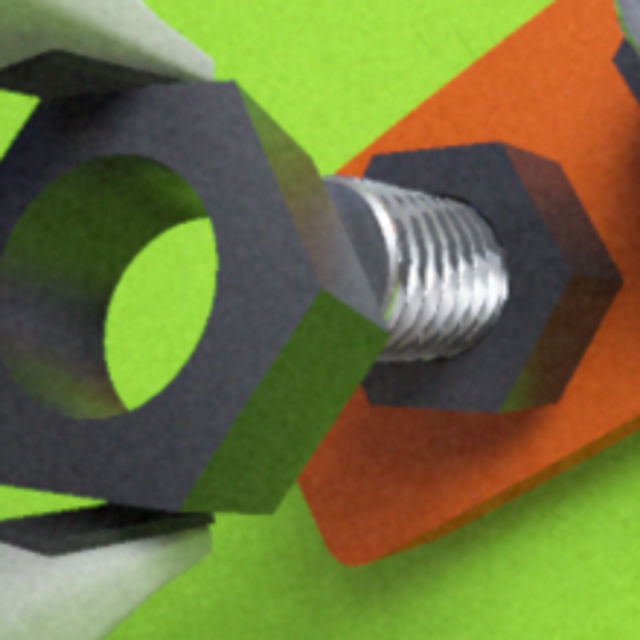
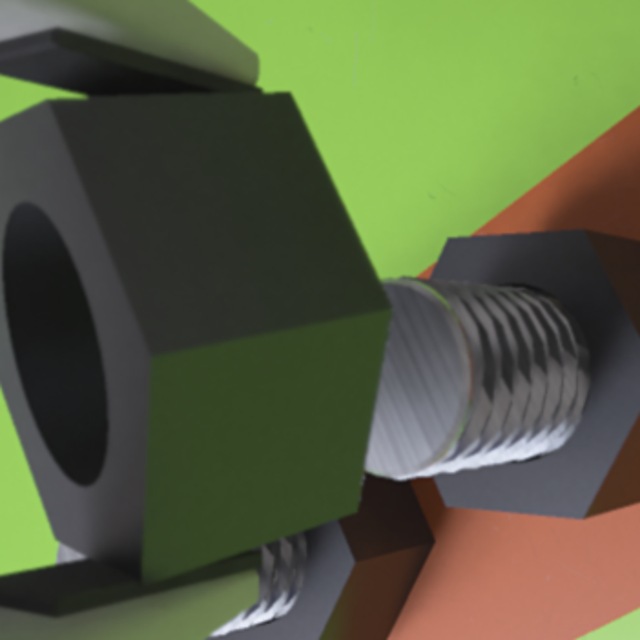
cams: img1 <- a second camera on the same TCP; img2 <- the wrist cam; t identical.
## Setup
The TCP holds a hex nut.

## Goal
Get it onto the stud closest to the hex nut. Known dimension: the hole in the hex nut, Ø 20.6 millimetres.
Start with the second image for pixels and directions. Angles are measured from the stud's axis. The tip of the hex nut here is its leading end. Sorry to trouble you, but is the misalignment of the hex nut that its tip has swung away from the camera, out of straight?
No
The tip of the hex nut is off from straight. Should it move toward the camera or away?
away
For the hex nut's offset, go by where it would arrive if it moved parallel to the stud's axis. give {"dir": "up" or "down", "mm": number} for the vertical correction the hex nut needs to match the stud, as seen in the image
{"dir": "down", "mm": 6.1}
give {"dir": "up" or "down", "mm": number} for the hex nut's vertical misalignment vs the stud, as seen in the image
{"dir": "up", "mm": 6.1}
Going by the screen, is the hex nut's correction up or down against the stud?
The correction is down on the screen.
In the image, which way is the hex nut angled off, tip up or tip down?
Tip up
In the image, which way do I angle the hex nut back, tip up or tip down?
Tip down
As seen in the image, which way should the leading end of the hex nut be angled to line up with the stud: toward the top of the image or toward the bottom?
bottom
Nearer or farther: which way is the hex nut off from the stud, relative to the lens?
Nearer
